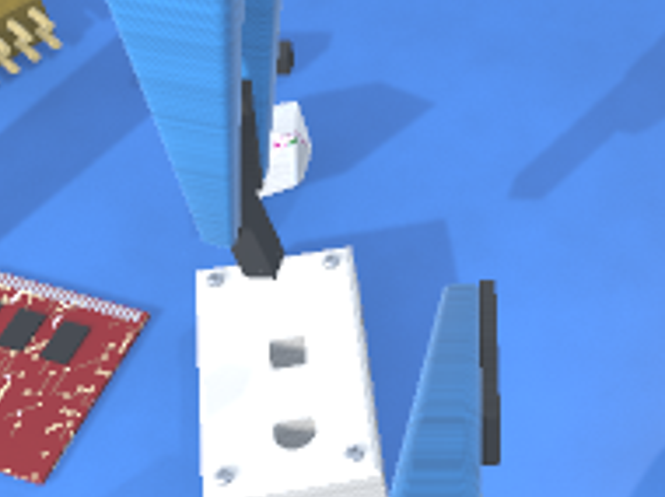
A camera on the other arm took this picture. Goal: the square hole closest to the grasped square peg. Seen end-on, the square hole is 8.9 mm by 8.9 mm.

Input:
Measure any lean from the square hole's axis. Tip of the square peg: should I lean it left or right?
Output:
Left.

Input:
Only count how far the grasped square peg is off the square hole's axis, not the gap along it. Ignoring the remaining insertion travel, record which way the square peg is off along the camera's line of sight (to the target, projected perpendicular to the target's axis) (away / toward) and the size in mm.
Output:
Away, 5.7 mm

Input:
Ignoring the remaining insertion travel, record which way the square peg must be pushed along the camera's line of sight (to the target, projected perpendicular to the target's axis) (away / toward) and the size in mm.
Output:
Toward, 5.7 mm

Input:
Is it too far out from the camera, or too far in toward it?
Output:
Too far out from the camera, 5.7 mm.
